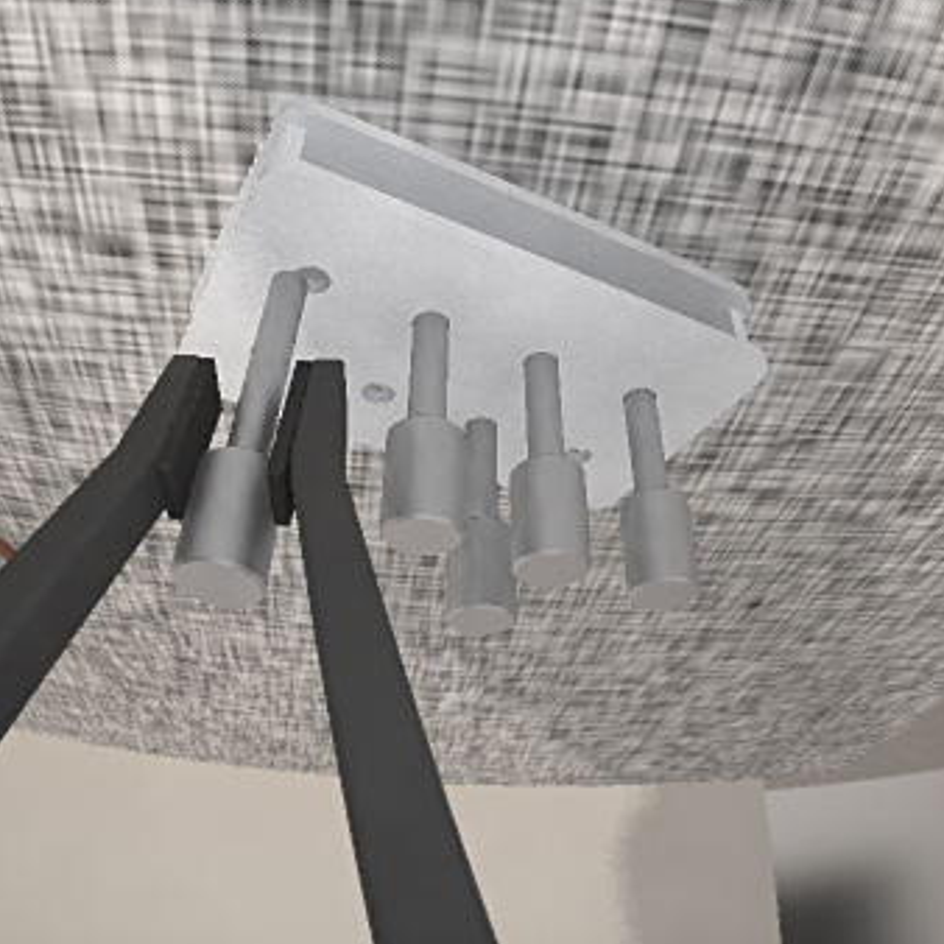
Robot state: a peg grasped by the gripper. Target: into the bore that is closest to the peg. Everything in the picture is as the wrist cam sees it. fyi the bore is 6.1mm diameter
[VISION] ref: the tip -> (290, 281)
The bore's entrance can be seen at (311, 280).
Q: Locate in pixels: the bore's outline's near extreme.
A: (314, 266)
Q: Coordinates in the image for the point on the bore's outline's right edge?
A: (330, 283)
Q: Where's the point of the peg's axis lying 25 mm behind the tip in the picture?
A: (260, 400)
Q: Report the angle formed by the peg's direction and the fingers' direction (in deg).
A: 11.6
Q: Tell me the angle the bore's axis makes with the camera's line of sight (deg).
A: 45.9
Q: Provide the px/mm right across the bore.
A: 6.4
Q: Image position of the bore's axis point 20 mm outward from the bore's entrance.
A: (294, 380)
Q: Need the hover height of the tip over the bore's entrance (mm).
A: 0
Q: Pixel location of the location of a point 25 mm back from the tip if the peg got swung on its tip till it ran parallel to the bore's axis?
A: (266, 409)
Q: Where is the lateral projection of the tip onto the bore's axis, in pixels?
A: (311, 281)
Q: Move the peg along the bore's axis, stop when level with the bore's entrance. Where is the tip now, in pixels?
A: (291, 279)
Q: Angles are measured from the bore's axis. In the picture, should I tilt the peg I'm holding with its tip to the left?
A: Yes
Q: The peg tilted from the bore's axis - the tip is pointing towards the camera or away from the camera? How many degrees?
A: 3.8 degrees away
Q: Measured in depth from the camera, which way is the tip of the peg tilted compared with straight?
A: Away from the camera
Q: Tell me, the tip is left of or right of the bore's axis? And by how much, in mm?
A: 3 mm left
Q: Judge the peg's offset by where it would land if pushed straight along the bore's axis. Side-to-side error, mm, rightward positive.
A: -3 mm
